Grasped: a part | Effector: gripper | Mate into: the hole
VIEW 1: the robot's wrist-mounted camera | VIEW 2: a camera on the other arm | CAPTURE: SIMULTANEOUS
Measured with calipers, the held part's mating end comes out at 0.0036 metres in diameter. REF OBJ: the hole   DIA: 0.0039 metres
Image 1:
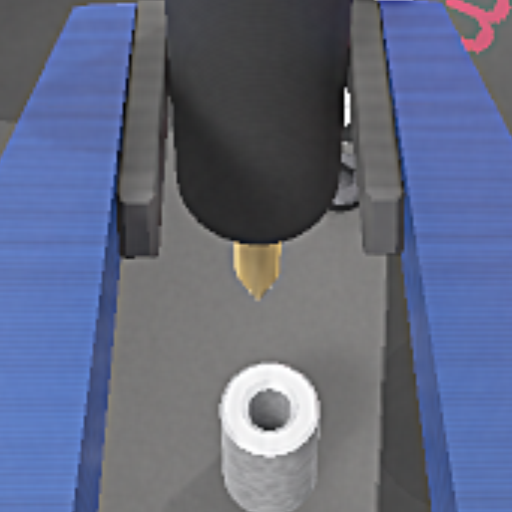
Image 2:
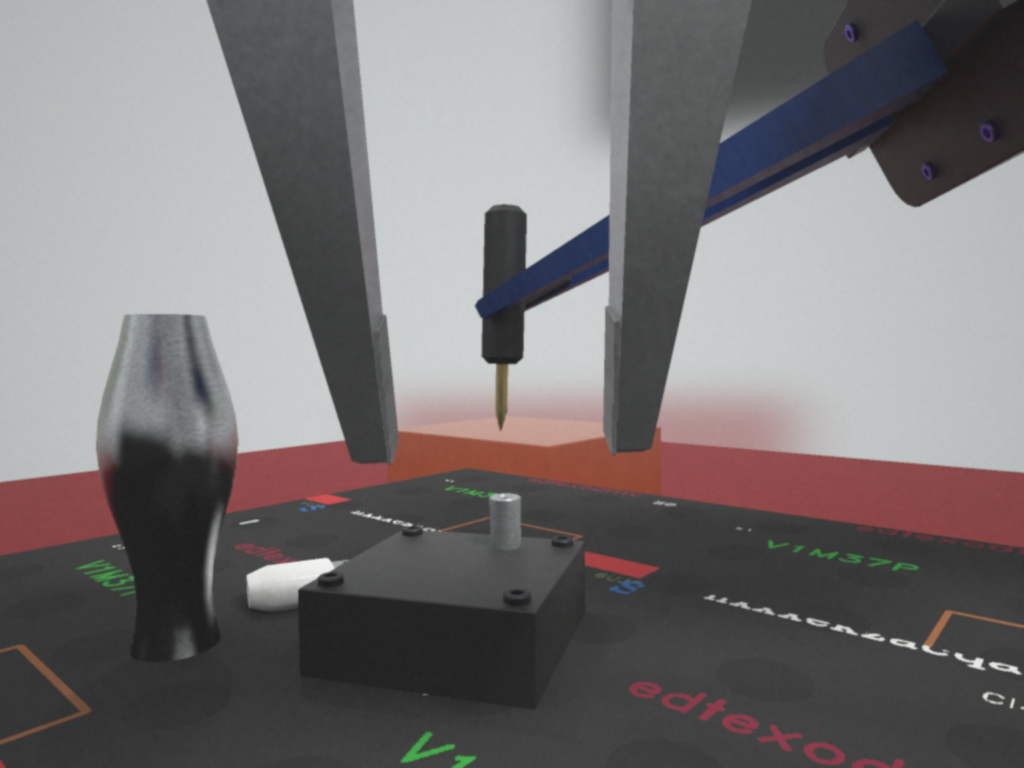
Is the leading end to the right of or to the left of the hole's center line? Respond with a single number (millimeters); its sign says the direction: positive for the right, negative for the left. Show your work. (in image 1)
Leading end at [257, 297], hole at [269, 406]
Gap along the axis ≈ 18.9 mm
Pushed straight in, it lands at [259, 397]
Its miss has a component of 10.0 px to the left
Scale that way ≈ 11.23 px/mm
Offset = 10.0 / 11.23 = 0.9 mm
Answer: -0.9
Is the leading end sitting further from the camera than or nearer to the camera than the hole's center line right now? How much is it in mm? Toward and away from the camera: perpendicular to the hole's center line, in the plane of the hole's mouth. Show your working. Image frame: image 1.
Image 1: leading end at [257, 297], hole at [269, 406]
Image 2: leading end at [500, 430], hole at [505, 496]
Let g be the gap along the axis, d the offset away from image 1's camera, and s the offset to the right in image 1
s ≈ -0.9 mm
In image 1 it looks 8.6 mm out along the axis: 0.41 g + 0.91 d + 0.01 s = 8.6
In image 2 it looks 18.4 mm out along the axis: 0.98 g + 0.04 d + 0.2 s = 18.4
Solving: g = 18.9 mm, d = 0.9 mm
Answer: Further, 0.9 mm
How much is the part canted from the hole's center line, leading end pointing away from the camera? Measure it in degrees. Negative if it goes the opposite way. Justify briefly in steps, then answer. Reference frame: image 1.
If it were straight, the part would be seen about 28° from end-on
It's seen about 26° from end-on
Its back end leans 28 - 26 = 2° nearer to the camera, so its leading end points further from the camera
Answer: +2
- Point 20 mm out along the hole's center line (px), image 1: [268, 300]
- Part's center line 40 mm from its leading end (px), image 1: [258, 25]
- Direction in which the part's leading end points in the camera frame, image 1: [0.00, 0.59, 0.81]
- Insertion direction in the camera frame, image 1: [0.01, 0.62, 0.79]
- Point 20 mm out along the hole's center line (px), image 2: [504, 426]
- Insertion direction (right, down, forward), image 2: [0.01, 1.00, 0.04]
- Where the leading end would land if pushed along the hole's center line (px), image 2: [501, 496]
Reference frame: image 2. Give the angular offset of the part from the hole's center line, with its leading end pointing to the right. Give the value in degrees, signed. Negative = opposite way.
-2
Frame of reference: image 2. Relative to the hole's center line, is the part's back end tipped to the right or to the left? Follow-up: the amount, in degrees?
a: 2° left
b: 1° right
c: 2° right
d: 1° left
c
